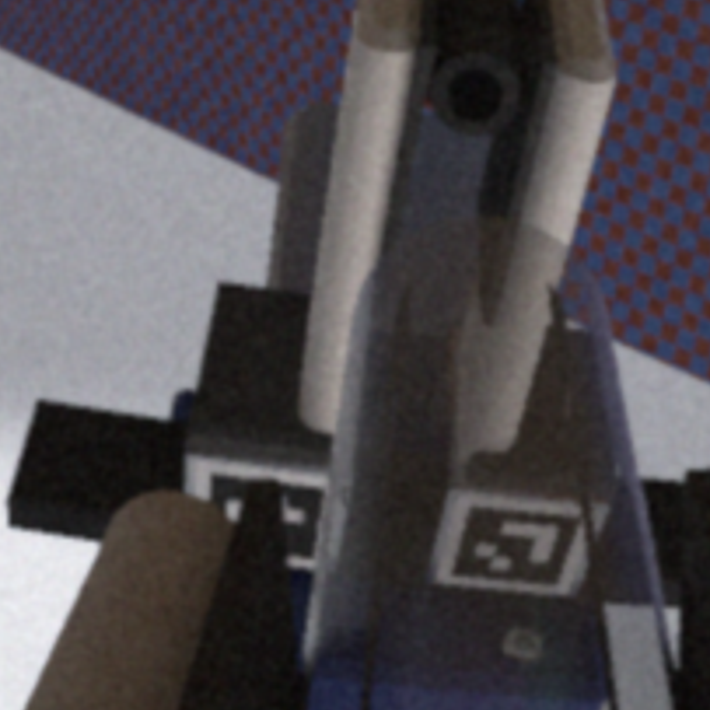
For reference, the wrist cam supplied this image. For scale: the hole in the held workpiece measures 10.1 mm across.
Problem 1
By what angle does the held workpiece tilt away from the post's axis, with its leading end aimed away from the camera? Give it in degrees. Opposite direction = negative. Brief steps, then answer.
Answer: Leading end at [480, 330]
30 mm back along its center line: [488, 690]
If it were straight, that would be at [489, 692]
The difference has a component of 1.9 px closer to the camera
At about 17.4 px/mm, that's 1.9 / 17.4 = 0.1 mm
Its back end leans asin(0.1 / 30) = 0° that way
Final answer: 0
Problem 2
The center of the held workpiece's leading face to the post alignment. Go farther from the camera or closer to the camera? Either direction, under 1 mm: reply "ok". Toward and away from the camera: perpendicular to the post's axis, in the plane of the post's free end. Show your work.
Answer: Leading end at [480, 330], post at [474, 95]
Gap along the axis ≈ 40.3 mm
Pushed straight on, it lands at [474, 96]
Its miss has a component of 1.4 px farther from the camera
Scale that way ≈ 11.07 px/mm
Offset = 1.4 / 11.07 = 0.1 mm
Final answer: ok
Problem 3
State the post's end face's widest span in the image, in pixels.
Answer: 89 px
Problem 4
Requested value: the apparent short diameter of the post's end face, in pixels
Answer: 83 px
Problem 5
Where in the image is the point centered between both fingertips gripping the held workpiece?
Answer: [488, 697]
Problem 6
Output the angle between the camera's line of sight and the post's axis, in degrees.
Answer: 20 deg
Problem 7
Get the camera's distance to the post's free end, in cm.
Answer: 11.8 cm
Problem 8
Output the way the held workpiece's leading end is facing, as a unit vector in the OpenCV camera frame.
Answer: [-0.03, -0.36, 0.93]
